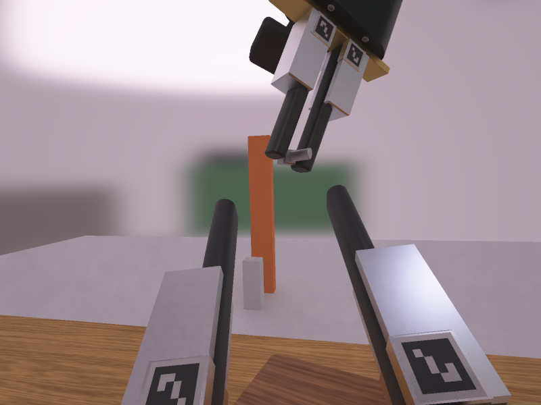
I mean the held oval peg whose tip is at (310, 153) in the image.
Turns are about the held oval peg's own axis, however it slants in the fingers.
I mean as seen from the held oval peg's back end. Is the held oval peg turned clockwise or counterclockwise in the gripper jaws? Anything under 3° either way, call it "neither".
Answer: clockwise
